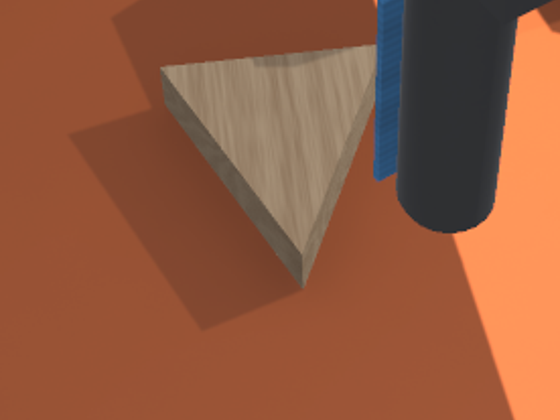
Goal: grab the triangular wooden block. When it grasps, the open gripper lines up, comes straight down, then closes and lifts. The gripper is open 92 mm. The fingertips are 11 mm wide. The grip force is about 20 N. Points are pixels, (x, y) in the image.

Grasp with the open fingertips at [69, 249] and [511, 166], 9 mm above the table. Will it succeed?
Yes.
